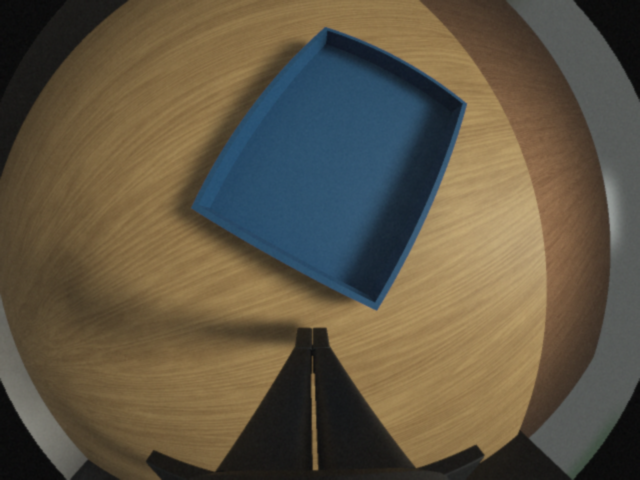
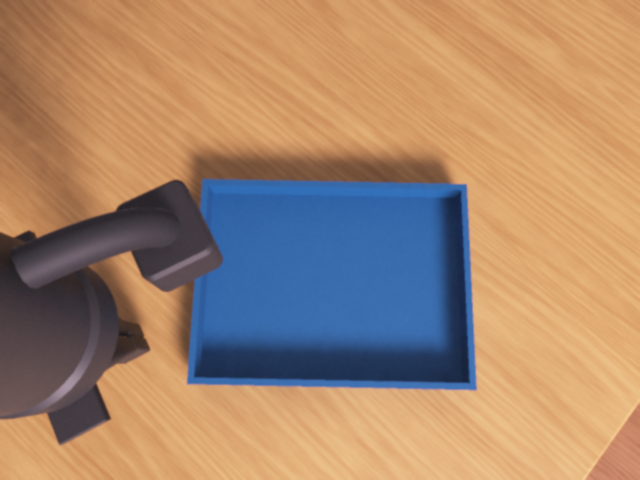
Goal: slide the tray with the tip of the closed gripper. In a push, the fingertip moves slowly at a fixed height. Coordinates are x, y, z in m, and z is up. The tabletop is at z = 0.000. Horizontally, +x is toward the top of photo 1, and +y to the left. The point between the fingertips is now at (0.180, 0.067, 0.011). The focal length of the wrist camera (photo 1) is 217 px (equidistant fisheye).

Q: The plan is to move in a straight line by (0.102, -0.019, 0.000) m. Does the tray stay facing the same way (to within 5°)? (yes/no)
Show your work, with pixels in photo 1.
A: The push goes from (312, 339) to (342, 178).
In photo 1, it goes mostly up.
The center of mass is at (348, 142). Projected to the push's height, it's at (349, 138).
The push's line passes through the center of mass.
Pushing up, through the center of mass, slides it with almost no turn.
Answer: yes

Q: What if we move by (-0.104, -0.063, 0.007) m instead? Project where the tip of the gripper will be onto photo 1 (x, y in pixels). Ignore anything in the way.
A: (387, 432)

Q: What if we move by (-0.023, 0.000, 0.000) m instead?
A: (312, 367)

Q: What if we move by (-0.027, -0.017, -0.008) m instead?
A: (335, 365)
